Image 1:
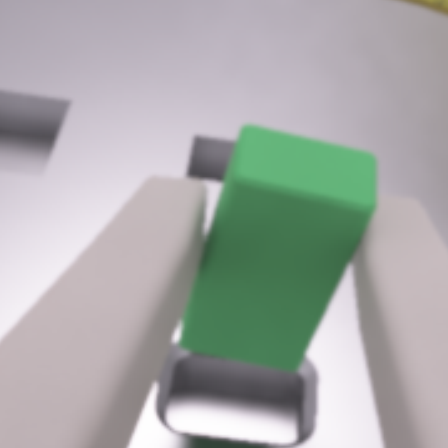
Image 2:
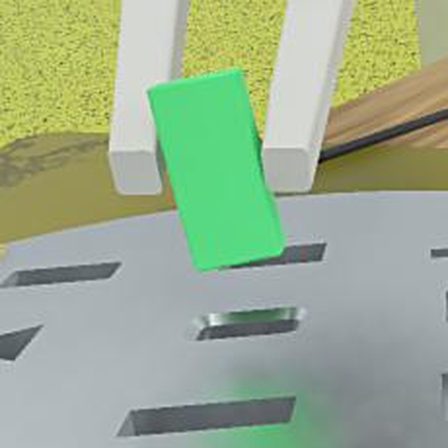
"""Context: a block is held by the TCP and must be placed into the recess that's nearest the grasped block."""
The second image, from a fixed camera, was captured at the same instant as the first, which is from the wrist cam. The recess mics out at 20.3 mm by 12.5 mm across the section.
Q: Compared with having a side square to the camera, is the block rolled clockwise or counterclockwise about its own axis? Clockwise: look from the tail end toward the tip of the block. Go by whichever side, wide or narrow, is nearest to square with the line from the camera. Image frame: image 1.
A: counterclockwise
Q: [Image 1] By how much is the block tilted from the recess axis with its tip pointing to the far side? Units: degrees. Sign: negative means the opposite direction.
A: 3
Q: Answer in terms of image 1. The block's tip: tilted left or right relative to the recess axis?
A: left
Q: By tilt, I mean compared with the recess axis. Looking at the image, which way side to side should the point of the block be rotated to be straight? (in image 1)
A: Right
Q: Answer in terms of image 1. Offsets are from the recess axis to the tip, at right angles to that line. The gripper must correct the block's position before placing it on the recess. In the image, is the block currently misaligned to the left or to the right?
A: To the left
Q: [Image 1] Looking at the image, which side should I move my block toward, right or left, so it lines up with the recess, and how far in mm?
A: Right, 1.0 mm
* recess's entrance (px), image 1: x=238, y=389
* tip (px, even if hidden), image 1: x=241, y=332
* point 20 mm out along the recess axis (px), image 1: x=254, y=301
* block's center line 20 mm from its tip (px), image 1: x=276, y=245
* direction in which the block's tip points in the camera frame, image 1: [-0.27, 0.76, 0.59]
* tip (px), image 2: x=241, y=259
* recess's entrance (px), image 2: x=246, y=323
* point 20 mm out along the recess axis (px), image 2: x=231, y=226
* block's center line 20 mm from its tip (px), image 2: x=215, y=159
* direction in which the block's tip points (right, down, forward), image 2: [0.20, 0.94, 0.28]
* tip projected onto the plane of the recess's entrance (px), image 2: x=251, y=322
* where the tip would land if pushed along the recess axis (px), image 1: x=231, y=389
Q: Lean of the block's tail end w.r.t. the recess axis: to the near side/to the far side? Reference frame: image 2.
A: far side
